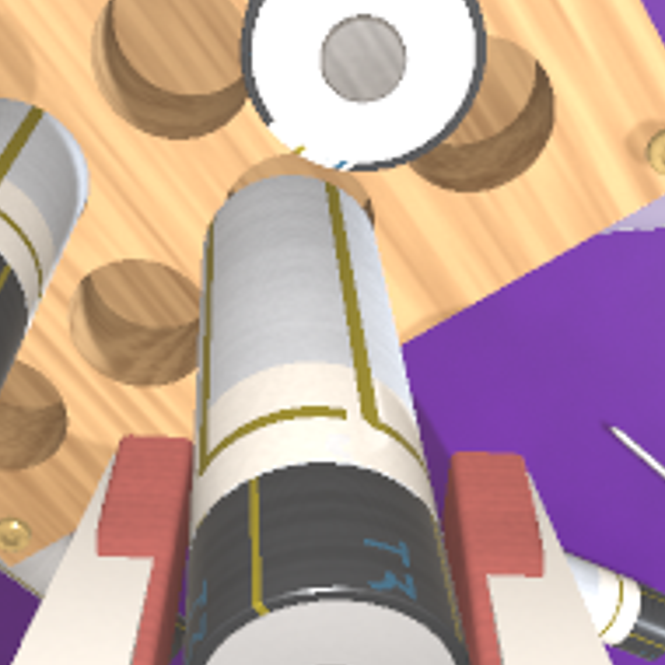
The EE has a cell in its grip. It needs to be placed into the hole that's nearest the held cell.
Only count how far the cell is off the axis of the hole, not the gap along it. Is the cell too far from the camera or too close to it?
Too close to the camera, by 6.2 mm.
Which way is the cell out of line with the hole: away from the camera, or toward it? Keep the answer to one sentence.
It is out of line toward the camera.
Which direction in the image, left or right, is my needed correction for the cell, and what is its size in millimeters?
Right, 0.8 mm
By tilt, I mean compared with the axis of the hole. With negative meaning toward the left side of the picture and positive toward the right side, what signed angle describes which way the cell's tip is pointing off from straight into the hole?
-4°
